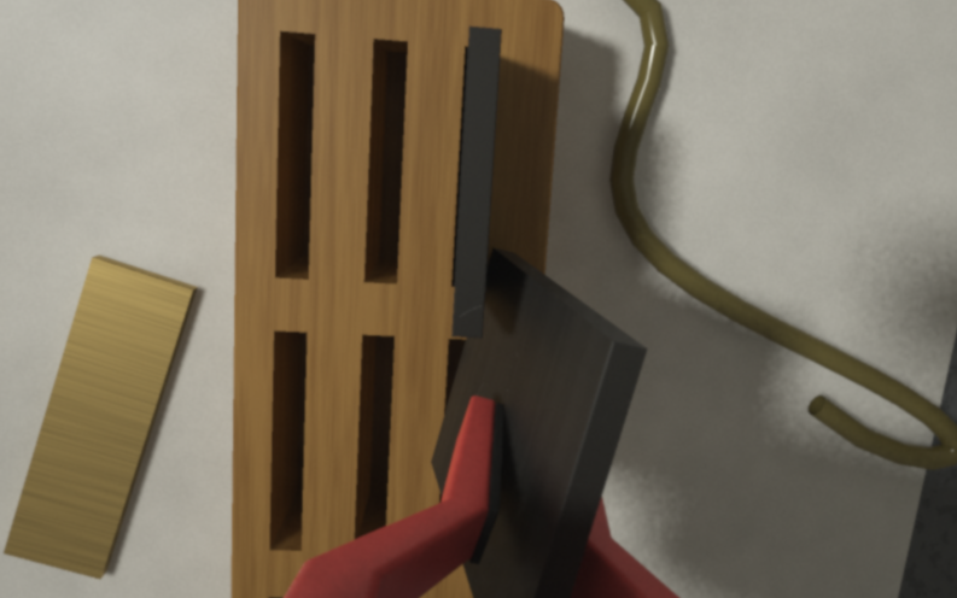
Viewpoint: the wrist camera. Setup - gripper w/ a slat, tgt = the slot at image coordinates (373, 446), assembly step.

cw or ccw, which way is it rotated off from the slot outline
cw
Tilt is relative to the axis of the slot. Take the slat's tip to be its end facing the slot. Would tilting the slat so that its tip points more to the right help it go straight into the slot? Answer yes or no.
yes
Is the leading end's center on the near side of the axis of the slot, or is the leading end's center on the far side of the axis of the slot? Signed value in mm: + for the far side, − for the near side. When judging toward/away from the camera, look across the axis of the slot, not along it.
-26
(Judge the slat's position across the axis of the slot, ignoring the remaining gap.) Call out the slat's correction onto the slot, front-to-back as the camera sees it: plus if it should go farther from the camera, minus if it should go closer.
+26 mm
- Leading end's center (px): (472, 357)
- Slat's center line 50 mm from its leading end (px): (530, 453)
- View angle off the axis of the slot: 25°
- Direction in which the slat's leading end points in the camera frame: [-0.27, -0.16, 0.95]
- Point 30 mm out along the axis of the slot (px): (354, 512)
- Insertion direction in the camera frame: [-0.08, -0.15, 0.98]
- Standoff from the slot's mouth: 3 mm
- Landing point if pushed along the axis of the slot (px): (472, 353)
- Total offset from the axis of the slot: 32 mm
